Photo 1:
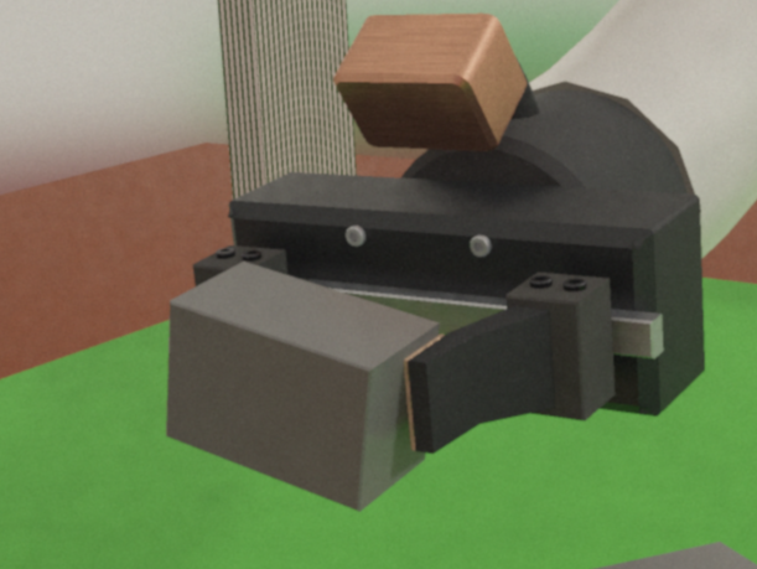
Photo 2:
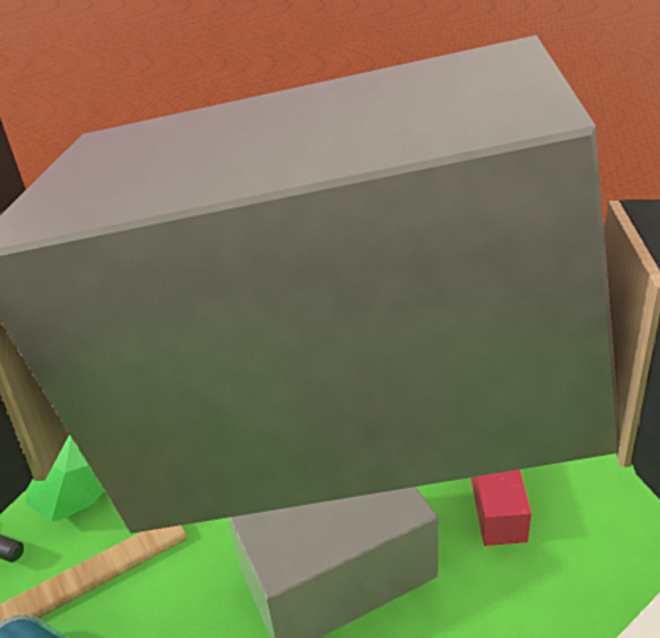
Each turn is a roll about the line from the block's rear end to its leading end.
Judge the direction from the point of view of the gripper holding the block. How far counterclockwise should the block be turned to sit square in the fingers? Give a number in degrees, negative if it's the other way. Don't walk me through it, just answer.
-11.1
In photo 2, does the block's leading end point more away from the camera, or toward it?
Away
